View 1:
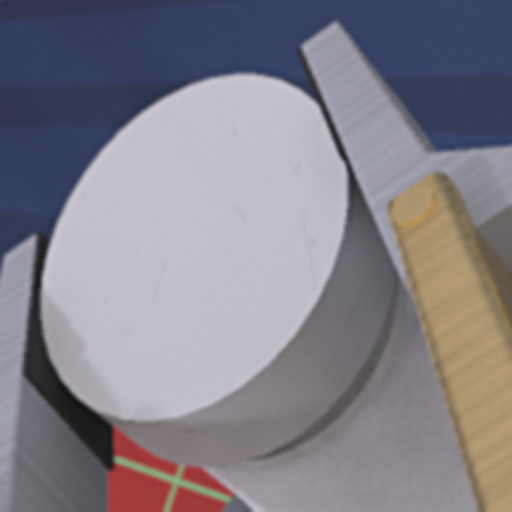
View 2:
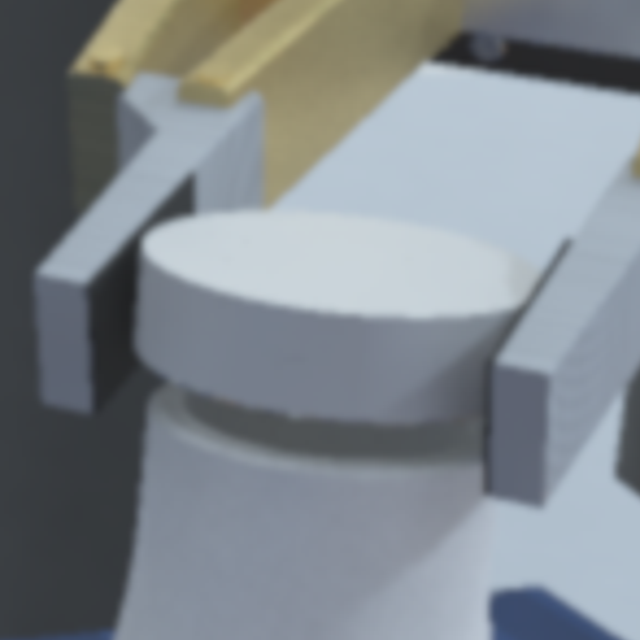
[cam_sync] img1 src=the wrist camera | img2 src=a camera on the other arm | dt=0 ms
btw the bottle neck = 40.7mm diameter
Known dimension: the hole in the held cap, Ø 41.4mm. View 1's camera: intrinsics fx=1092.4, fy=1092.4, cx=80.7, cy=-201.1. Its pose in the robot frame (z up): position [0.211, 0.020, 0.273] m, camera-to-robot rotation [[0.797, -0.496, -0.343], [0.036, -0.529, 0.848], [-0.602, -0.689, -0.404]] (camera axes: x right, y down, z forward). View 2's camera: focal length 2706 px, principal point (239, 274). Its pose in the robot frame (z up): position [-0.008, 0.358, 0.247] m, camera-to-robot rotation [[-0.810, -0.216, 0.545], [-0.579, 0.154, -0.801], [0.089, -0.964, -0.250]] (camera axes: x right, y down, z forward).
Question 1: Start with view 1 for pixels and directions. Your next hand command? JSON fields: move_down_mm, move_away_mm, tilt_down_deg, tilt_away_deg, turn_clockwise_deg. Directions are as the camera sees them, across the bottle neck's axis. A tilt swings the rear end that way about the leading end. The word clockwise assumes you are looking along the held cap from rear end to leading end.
{"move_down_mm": -0.1, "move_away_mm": 0.0, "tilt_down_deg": 0, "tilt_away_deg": 0, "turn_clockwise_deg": 0}
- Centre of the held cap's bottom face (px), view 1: (236, 277)
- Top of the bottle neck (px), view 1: (261, 300)
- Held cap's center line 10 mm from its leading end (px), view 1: (192, 236)
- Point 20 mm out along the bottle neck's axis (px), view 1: (175, 219)
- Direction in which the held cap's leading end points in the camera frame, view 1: [0.60, 0.69, 0.40]
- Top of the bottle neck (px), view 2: (328, 412)
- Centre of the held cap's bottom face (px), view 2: (334, 361)
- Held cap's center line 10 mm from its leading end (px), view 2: (343, 276)
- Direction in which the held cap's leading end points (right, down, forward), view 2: [-0.09, 0.96, 0.25]
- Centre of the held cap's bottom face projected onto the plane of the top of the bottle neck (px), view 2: (329, 412)
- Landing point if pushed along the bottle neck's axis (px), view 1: (261, 301)
